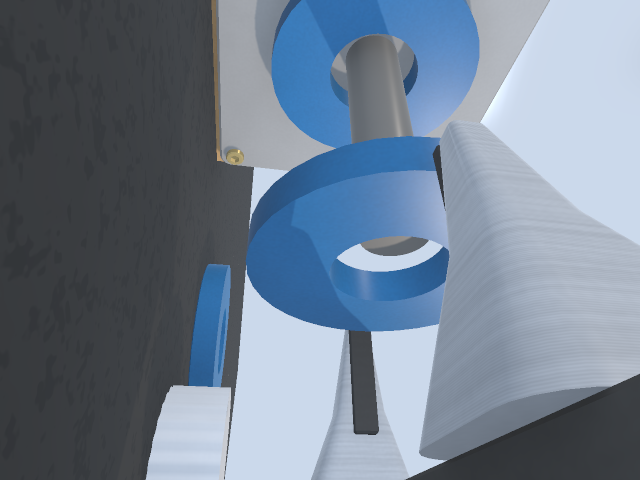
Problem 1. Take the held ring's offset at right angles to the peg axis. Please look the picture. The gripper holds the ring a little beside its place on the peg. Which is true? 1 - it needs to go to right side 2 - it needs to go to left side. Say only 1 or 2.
1
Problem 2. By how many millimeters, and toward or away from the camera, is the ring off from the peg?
1.0 mm away from the camera.
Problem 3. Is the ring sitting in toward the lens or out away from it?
out
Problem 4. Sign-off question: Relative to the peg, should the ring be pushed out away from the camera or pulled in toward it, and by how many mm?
In toward the camera, 1.0 mm
